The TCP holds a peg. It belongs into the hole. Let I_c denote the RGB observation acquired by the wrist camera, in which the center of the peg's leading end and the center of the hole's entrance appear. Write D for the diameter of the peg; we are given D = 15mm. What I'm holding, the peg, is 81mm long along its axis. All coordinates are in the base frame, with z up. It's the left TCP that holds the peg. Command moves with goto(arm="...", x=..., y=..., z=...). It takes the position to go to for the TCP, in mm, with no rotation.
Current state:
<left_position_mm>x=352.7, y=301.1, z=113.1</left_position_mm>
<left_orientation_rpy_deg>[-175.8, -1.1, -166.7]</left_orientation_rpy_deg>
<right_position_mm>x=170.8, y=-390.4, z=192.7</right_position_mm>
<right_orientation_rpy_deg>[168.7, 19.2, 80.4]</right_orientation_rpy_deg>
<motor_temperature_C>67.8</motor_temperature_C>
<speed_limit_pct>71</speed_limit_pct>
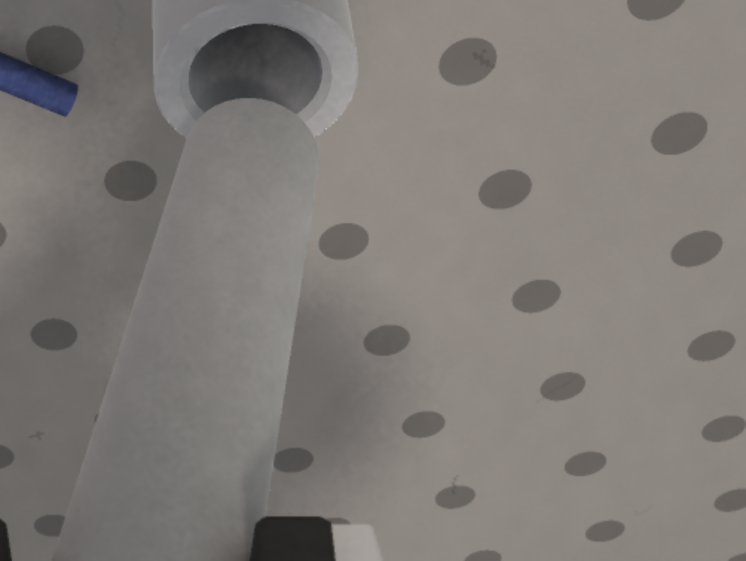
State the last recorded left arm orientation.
[-175.8, -1.1, -166.7]

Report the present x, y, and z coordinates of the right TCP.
x=170.8, y=-390.4, z=192.7
